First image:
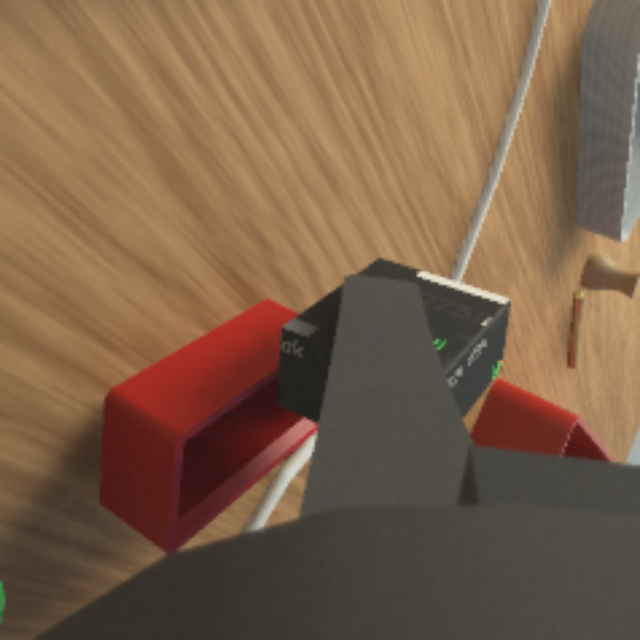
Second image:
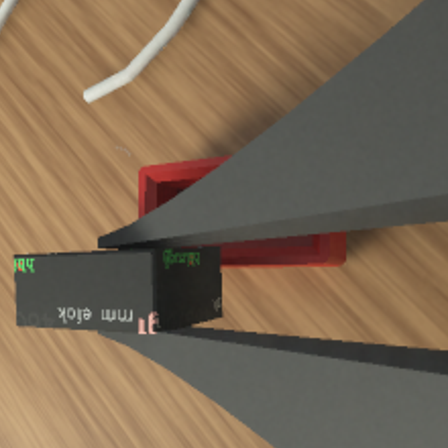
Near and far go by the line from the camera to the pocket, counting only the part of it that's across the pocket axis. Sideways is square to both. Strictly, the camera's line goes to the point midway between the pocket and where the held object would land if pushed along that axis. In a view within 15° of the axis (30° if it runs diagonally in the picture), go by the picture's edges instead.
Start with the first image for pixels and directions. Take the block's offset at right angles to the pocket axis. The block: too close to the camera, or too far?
Too far
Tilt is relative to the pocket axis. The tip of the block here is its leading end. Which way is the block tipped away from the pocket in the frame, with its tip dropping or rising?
dropping
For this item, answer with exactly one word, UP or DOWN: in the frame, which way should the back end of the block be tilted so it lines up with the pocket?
DOWN
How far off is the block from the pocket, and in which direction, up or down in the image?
23 mm up
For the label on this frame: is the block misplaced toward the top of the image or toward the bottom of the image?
Top
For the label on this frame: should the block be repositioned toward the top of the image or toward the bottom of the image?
Bottom
